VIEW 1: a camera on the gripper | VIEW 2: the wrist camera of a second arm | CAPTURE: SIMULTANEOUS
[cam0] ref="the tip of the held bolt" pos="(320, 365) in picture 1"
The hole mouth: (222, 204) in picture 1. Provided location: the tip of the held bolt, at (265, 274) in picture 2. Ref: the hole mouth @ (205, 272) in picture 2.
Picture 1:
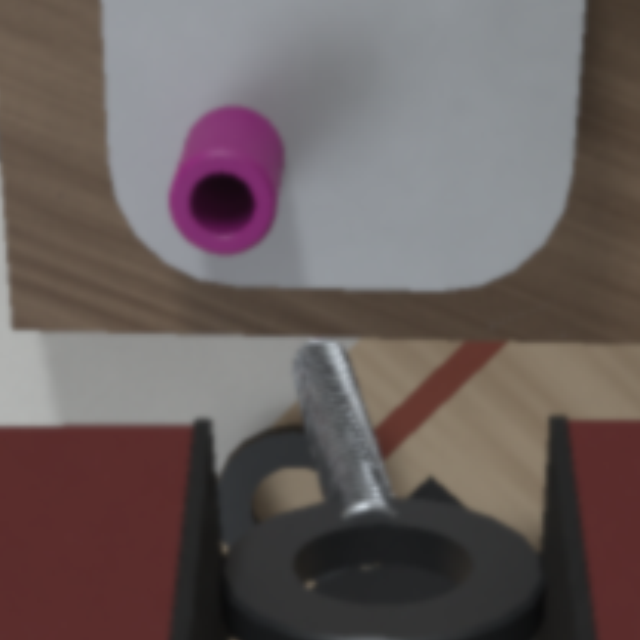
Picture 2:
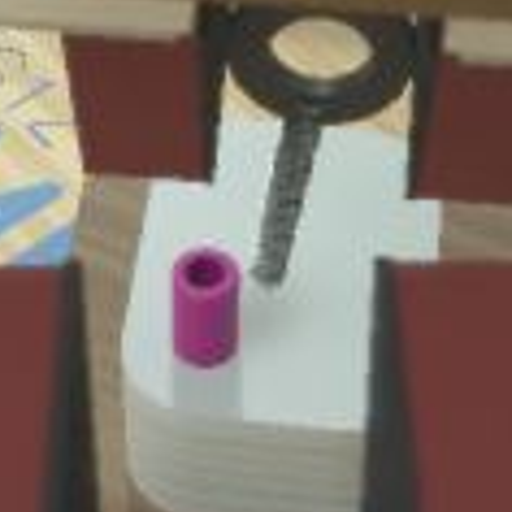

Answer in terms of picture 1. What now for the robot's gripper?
Tilt the held bolt's back end 7° left, pivoting on its tip. Shift the held bolt 8.1 mm left and 6.6 mm to the near side. Then slide it straight in.
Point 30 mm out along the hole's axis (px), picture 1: (184, 363)
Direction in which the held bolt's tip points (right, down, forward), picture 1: [-0.13, -0.45, 0.88]
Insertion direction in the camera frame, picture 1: [-0.01, -0.46, 0.89]
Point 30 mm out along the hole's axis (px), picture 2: (206, 73)
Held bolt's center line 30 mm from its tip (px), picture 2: (317, 63)
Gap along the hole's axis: 10.2 mm
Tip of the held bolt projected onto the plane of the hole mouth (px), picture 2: (262, 335)
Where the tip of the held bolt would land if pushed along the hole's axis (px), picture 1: (324, 312)

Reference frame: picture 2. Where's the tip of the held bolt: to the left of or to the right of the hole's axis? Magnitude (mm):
Right, 6.3 mm

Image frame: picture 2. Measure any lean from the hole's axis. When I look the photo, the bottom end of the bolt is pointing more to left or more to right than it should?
left

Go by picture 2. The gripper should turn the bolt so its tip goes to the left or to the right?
So the tip goes to the right.
